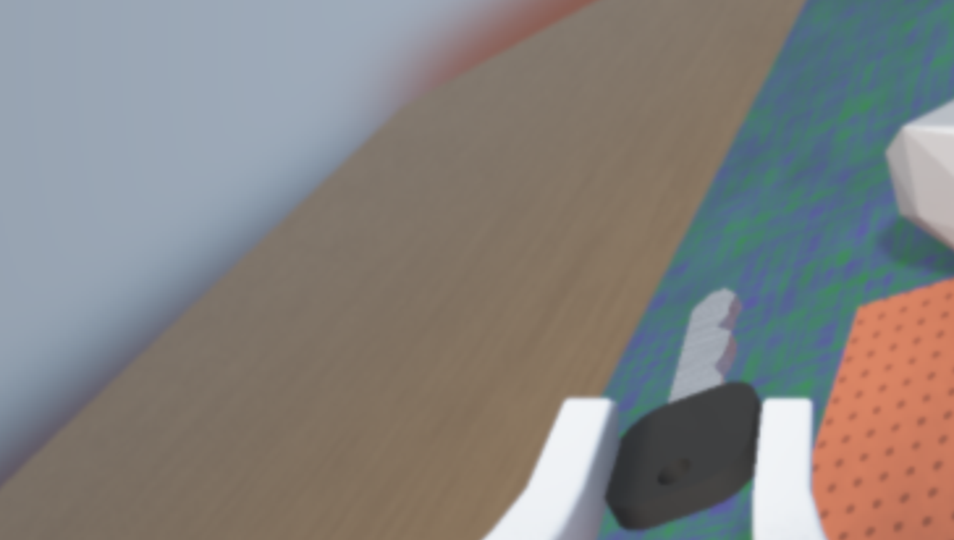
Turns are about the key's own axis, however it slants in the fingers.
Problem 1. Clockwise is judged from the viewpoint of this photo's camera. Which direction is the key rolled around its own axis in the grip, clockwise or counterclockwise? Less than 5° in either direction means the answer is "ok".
counterclockwise
